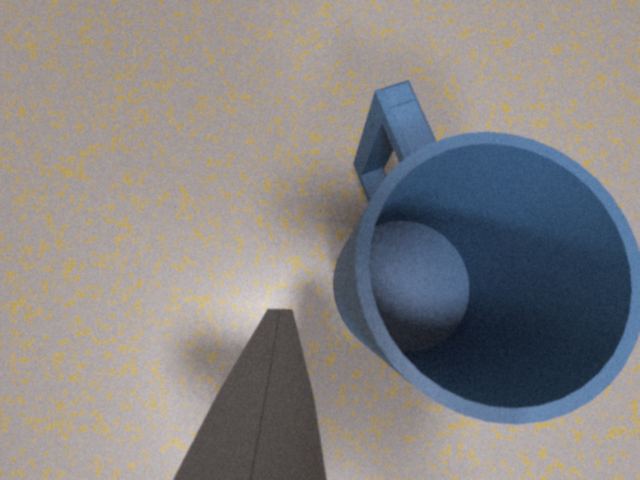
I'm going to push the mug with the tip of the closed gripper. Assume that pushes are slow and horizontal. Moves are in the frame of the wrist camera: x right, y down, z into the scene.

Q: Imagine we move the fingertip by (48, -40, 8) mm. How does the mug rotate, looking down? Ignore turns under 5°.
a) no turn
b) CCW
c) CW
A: c
